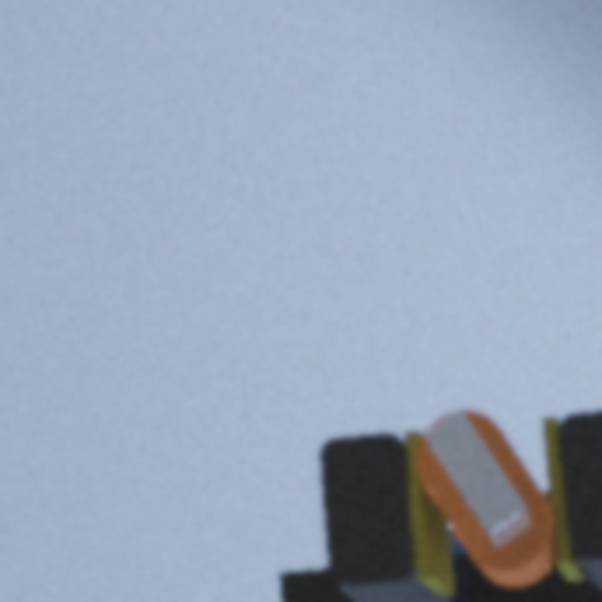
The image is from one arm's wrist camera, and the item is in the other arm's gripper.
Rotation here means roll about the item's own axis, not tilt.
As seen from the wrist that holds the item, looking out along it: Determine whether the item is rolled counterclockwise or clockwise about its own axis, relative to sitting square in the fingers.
Clockwise
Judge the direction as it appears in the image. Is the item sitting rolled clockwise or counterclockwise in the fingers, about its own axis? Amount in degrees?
29° counterclockwise
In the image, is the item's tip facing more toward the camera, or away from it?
Toward
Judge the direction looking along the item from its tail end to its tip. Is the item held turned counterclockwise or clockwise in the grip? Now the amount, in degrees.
29° clockwise
